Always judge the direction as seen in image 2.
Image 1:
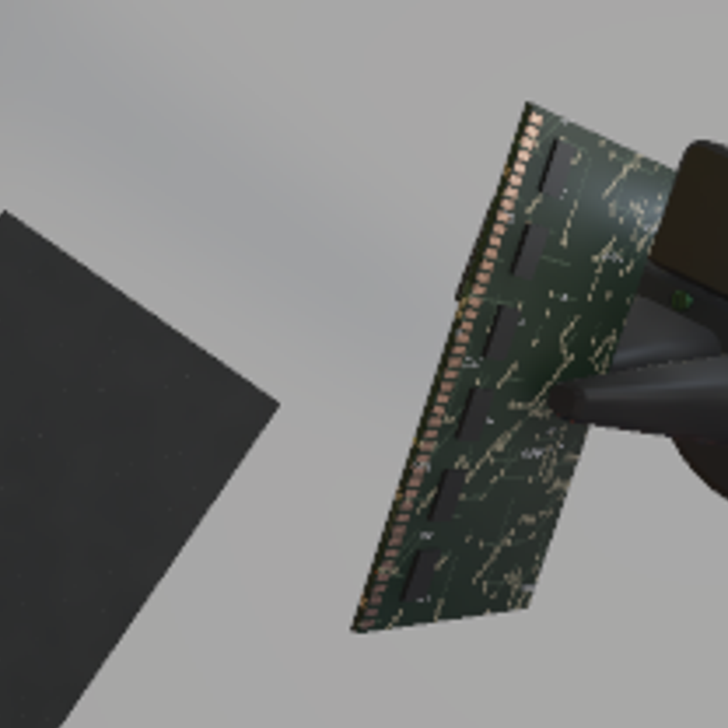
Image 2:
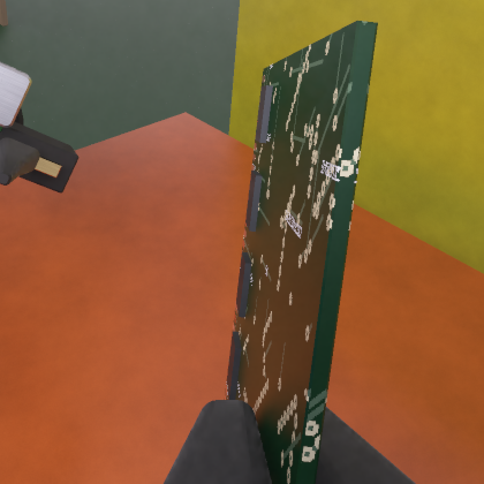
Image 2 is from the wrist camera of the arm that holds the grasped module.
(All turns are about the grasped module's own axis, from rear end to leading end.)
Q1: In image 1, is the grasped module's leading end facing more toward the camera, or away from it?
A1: Toward

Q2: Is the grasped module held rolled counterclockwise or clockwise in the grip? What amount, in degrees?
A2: Clockwise, 6 degrees
